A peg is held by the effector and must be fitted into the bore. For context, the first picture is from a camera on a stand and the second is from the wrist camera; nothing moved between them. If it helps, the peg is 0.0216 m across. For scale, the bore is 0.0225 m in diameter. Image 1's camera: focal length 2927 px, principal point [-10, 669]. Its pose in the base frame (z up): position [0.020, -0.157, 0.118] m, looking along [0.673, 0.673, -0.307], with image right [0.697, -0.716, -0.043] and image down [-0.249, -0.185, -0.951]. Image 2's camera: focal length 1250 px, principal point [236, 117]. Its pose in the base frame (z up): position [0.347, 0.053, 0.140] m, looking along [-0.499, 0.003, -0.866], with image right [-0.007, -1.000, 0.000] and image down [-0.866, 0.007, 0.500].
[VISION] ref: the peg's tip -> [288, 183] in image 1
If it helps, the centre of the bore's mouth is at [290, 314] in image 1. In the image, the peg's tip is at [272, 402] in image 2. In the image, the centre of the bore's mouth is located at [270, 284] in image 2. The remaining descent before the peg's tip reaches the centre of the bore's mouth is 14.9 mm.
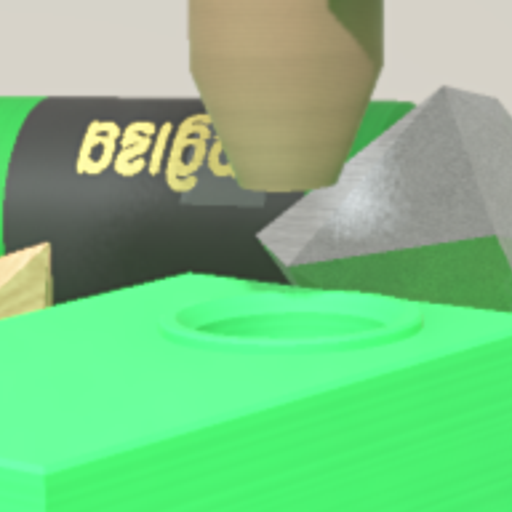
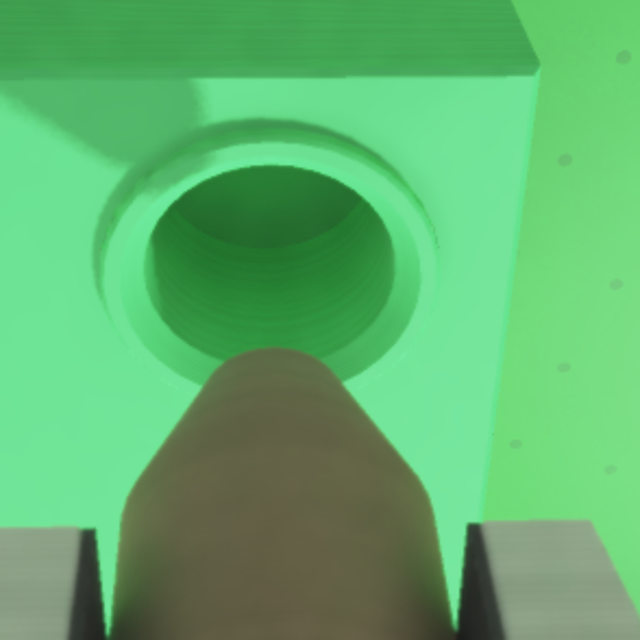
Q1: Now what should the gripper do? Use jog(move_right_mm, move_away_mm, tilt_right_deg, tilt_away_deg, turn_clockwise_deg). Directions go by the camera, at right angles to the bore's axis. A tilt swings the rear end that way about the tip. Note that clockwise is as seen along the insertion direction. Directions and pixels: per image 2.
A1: jog(0.1, 0.1, 0, 0, 0)
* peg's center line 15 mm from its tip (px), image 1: [286, 48]
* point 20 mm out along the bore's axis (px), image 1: [288, 138]
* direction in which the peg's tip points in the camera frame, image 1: [0.05, 0.95, 0.31]
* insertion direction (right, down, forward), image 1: [0.04, 0.95, 0.31]
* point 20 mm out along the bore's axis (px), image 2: [276, 451]
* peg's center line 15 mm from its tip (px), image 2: [278, 558]
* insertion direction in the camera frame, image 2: [0.00, -0.50, 0.87]
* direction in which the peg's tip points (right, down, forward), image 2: [0.00, -0.50, 0.87]
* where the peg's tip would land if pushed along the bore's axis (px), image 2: [268, 284]
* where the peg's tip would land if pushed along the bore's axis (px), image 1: [289, 314]
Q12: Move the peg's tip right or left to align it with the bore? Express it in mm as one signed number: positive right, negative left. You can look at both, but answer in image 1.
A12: 0
